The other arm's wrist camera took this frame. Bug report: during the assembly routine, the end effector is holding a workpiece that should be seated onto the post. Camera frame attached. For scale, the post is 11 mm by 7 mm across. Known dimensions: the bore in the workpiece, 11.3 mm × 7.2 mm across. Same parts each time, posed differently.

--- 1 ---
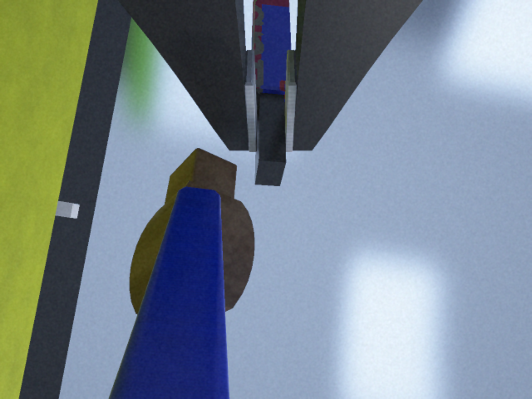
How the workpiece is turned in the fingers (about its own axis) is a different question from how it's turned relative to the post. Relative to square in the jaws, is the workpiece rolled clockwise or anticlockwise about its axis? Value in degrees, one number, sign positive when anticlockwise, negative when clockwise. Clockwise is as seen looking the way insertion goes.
-25.9
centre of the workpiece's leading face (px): [202, 170]
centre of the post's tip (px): [269, 174]
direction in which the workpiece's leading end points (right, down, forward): [0.03, -0.84, 0.54]

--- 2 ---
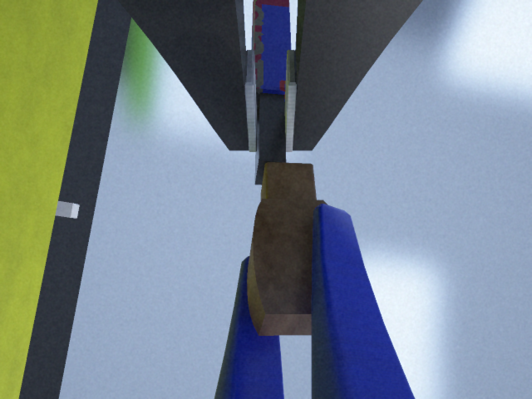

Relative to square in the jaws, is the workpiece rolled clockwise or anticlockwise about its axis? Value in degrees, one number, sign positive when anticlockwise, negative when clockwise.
25.9
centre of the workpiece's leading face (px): [285, 180]
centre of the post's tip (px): [269, 174]
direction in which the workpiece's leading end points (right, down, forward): [-0.03, -0.86, 0.51]

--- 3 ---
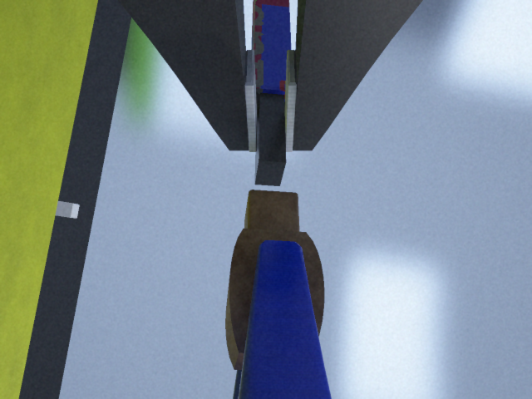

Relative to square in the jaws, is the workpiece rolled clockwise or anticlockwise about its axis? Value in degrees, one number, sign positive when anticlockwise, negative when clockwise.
0.0
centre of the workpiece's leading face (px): [269, 207]
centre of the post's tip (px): [269, 174]
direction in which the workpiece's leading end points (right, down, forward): [0.00, -0.85, 0.52]
